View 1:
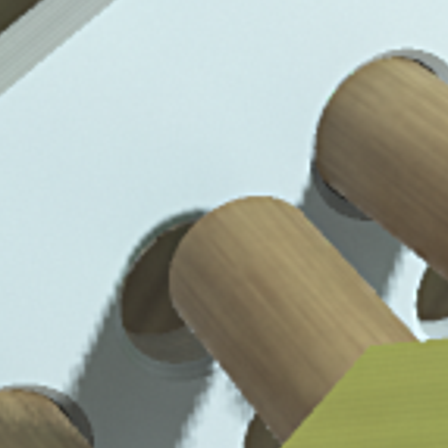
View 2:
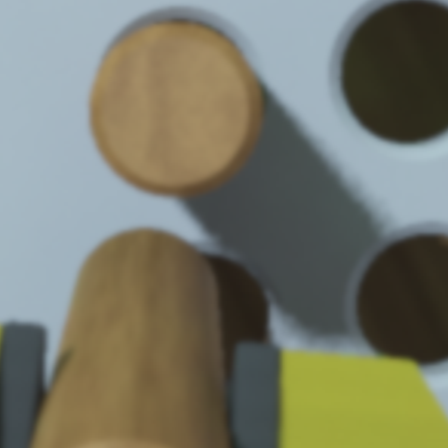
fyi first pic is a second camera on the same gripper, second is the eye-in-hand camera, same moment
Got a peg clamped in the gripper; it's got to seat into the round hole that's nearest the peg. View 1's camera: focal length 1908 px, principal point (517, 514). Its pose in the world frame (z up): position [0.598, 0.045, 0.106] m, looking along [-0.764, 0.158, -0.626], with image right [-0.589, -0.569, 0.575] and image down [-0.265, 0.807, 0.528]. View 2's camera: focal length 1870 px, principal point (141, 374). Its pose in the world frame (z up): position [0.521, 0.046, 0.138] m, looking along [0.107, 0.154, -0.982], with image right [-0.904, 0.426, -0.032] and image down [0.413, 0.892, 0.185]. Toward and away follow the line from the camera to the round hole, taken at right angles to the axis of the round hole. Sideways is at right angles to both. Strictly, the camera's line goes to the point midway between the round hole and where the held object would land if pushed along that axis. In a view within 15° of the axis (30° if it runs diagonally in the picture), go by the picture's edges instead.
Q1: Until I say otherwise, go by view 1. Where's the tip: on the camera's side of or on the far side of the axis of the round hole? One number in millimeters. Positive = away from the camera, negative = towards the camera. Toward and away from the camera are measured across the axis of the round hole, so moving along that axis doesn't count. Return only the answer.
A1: -3
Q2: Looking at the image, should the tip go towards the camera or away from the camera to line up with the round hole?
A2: away
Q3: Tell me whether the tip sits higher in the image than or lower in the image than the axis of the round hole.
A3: higher
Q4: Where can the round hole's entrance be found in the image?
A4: (200, 299)
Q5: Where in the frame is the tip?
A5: (237, 260)
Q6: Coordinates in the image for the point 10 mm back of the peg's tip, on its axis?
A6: (320, 356)
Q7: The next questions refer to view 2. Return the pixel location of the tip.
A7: (145, 295)
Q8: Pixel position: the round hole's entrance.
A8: (199, 325)
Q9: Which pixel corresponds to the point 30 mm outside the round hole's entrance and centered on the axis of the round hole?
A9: (199, 427)
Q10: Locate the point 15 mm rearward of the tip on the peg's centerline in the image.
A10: (140, 358)
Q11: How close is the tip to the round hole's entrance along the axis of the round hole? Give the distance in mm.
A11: 3 mm
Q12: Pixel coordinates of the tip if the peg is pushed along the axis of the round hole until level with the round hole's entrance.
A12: (147, 288)
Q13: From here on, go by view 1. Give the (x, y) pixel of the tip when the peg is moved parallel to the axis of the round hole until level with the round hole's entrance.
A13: (209, 234)
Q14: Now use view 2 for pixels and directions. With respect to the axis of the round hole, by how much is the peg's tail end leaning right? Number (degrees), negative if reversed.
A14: 1
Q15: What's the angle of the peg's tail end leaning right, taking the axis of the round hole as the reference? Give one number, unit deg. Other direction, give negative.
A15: 1
